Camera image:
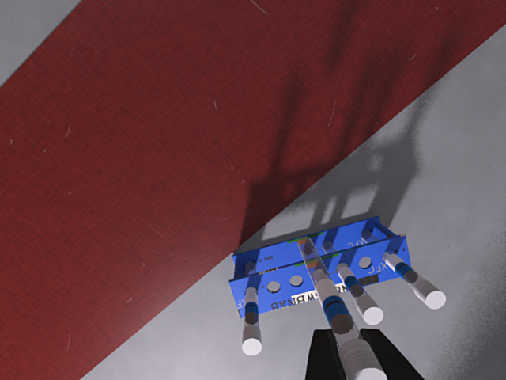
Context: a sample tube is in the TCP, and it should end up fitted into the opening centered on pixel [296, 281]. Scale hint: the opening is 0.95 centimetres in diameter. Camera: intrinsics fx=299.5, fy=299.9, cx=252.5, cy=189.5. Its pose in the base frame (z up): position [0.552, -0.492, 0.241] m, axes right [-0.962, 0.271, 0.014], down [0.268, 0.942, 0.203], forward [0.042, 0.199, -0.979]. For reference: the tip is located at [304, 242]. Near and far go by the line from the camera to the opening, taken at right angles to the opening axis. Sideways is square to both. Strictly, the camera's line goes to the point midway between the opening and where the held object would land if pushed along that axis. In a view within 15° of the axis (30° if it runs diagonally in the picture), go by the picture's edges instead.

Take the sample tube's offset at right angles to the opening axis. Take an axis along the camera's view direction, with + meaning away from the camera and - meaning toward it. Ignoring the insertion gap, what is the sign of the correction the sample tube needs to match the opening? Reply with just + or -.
+
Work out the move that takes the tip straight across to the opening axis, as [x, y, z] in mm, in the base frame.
[10.3, 38.1, 0.0]
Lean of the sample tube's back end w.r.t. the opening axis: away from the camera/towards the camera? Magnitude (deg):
Away, 2°
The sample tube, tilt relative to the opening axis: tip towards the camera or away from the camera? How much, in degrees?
Towards, 2°
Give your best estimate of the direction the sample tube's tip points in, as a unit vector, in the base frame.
[0.00, -0.04, -1.00]
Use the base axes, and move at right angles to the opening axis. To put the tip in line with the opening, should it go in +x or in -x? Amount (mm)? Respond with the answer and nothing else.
+x, 10.3 mm
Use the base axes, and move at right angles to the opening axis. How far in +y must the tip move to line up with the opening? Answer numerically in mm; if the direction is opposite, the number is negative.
38.1
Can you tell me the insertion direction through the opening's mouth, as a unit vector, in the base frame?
[0.00, 0.00, -1.00]
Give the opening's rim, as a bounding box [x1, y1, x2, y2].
[289, 275, 303, 287]
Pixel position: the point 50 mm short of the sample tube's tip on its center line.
[326, 290]
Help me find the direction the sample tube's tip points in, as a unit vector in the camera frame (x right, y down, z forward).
[-0.02, -0.24, 0.97]
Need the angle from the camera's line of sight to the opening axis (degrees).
30°
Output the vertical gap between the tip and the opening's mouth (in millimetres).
26.3 mm
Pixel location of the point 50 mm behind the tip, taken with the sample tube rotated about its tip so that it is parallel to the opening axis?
[325, 286]
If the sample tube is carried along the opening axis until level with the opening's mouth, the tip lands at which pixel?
[297, 228]
